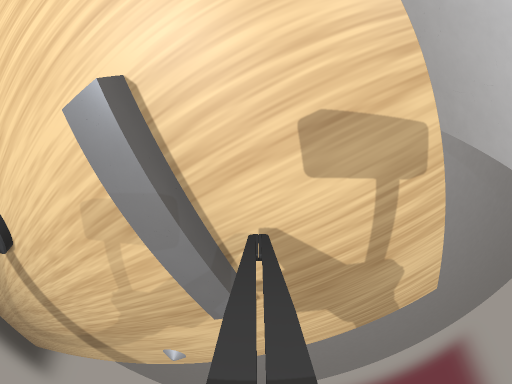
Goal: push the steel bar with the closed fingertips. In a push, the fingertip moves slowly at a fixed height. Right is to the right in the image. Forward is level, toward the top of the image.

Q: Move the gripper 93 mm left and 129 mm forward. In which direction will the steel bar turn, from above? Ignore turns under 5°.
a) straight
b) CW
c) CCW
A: a

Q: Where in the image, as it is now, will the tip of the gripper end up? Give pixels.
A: [91, 43]
